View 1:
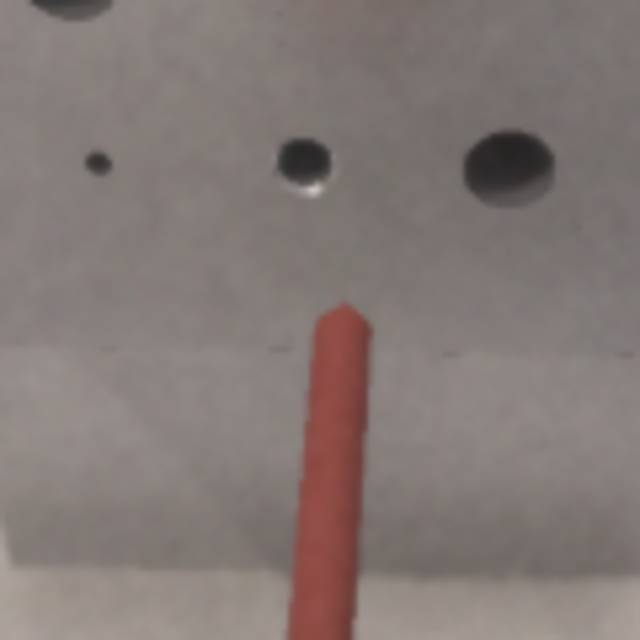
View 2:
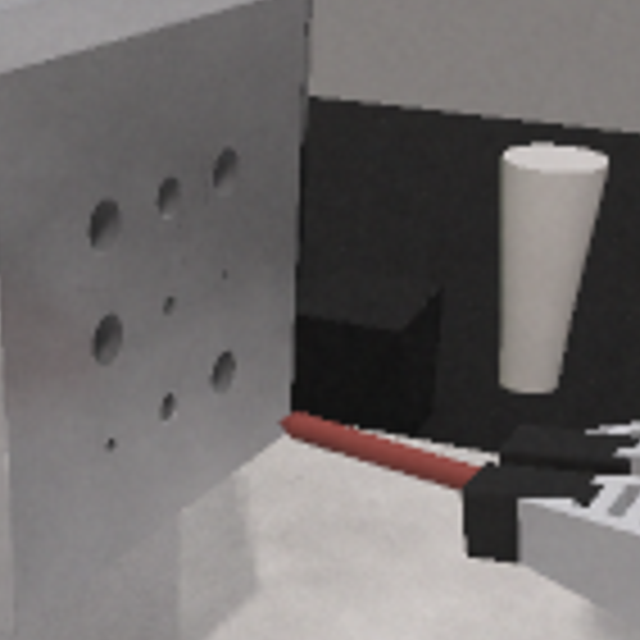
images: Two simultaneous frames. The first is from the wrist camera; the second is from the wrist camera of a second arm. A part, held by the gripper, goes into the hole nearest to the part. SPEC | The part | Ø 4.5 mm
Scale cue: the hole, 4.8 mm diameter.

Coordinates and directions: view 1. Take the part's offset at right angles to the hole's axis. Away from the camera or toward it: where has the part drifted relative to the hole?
Toward it
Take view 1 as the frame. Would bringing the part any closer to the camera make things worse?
Yes
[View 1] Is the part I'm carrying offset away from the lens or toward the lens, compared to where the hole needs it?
It's offset toward the lens.
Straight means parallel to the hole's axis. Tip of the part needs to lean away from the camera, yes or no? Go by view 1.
Yes
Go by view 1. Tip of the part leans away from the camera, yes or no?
No
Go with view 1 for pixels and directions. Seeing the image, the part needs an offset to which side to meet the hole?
The left
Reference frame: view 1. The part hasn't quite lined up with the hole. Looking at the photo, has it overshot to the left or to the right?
It has overshot to the right.
